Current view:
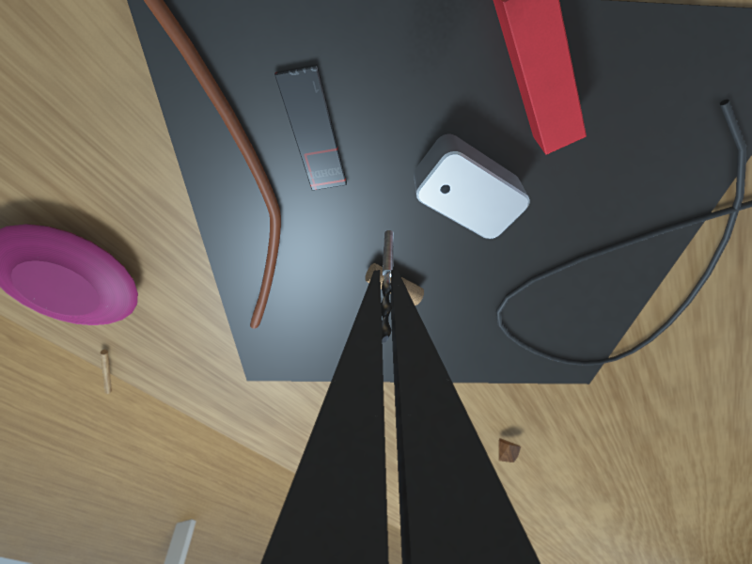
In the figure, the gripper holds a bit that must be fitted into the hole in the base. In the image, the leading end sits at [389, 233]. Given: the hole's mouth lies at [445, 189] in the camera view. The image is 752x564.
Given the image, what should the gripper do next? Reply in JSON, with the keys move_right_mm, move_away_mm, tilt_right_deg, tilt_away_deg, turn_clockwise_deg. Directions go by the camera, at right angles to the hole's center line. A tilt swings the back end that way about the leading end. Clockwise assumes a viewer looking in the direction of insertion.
{"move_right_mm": 30.3, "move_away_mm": 10.1, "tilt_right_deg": 3, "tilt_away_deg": -1, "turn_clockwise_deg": 0}

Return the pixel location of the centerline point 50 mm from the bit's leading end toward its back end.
[385, 319]

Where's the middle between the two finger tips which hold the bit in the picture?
[385, 283]

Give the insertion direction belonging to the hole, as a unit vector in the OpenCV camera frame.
[-0.02, -0.67, 0.74]

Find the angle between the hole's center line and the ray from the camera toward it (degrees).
32°

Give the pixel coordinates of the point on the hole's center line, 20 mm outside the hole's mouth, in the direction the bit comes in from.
[450, 210]

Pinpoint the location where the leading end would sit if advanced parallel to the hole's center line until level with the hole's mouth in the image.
[386, 183]
